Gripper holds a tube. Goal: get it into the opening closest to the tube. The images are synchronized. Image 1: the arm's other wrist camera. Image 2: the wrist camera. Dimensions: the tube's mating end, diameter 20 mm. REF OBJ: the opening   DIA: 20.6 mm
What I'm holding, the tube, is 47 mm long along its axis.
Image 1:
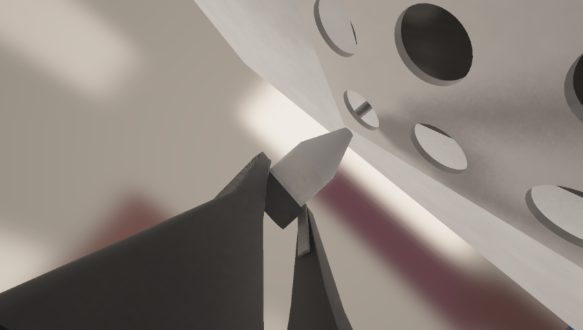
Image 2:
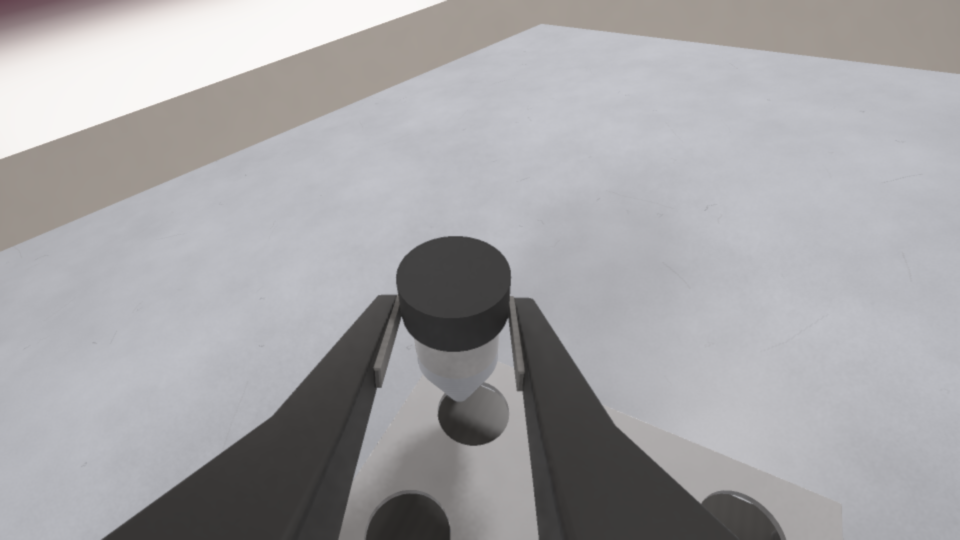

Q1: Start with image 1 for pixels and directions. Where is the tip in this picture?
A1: (348, 131)

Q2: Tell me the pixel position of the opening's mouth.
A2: (360, 110)

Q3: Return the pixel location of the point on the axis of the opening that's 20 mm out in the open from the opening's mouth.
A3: (324, 140)

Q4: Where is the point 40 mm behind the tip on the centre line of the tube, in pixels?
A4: (276, 195)

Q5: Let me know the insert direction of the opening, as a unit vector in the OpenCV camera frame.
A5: [0.77, -0.63, 0.10]

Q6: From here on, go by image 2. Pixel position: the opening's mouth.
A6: (473, 411)

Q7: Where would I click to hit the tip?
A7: (459, 393)

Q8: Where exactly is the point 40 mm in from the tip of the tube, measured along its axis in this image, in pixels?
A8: (454, 295)

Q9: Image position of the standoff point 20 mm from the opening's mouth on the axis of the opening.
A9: (475, 372)

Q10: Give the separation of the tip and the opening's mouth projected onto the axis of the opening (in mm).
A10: 9.2 mm

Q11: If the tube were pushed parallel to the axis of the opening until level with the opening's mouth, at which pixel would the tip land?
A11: (459, 410)

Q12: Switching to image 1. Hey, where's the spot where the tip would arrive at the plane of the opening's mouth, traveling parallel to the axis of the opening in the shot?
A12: (364, 118)

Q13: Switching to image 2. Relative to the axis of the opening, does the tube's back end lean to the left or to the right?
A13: Left

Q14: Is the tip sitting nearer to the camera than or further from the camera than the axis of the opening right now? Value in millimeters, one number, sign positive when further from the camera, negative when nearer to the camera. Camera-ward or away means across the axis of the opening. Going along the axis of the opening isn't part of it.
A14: 0.1

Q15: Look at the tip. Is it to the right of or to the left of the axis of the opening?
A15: Left

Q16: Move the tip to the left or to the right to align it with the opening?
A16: Right
